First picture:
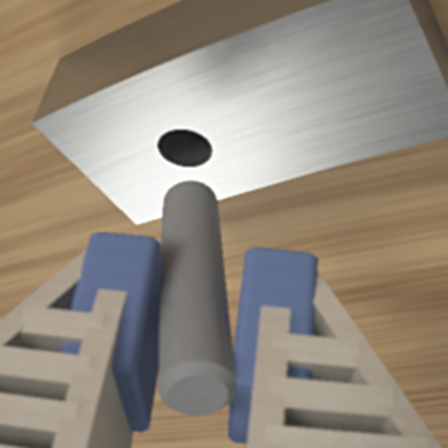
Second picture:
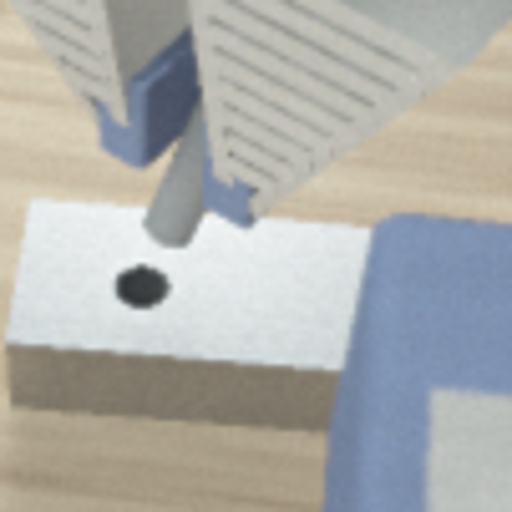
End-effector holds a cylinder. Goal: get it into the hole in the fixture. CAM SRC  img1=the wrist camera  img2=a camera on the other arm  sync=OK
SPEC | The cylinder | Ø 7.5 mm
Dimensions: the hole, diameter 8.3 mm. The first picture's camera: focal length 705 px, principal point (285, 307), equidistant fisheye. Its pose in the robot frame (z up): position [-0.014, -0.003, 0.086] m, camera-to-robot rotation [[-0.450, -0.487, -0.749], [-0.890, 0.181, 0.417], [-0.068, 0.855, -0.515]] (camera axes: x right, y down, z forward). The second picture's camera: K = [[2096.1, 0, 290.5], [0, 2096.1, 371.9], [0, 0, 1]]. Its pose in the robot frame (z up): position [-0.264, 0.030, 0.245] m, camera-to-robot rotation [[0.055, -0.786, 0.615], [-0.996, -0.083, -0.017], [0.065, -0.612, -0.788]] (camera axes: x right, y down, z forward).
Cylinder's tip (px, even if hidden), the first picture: (190, 200)
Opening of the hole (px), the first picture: (184, 148)
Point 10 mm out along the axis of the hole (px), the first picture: (173, 201)
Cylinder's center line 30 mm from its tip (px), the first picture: (196, 354)
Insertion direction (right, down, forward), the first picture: [0.07, -0.85, 0.51]
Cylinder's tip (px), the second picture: (165, 235)
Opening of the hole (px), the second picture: (142, 286)
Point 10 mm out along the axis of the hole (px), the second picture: (142, 240)
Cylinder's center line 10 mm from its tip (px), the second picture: (191, 180)
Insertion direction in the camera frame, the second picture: [-0.06, 0.61, 0.79]
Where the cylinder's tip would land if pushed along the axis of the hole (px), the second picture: (163, 287)
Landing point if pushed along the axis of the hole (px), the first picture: (201, 141)

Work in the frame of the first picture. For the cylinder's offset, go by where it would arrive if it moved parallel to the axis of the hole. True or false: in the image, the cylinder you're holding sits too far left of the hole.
False

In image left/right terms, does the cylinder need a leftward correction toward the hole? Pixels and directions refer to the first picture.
Yes

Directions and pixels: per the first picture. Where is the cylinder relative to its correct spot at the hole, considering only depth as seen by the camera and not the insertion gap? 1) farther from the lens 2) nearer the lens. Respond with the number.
2

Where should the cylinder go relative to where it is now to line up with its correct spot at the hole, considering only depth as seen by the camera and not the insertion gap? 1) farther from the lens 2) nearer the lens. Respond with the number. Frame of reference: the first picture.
1

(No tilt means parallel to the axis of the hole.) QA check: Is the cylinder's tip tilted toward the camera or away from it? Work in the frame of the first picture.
The tip is tilted 21° away from the camera.

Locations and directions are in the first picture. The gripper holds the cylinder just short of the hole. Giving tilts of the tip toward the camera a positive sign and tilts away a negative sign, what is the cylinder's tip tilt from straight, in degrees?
-21°

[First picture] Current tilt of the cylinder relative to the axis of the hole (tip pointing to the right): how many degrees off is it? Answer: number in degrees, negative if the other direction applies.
-6

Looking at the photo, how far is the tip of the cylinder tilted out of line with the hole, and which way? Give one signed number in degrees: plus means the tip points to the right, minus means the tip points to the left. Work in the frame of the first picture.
-6°
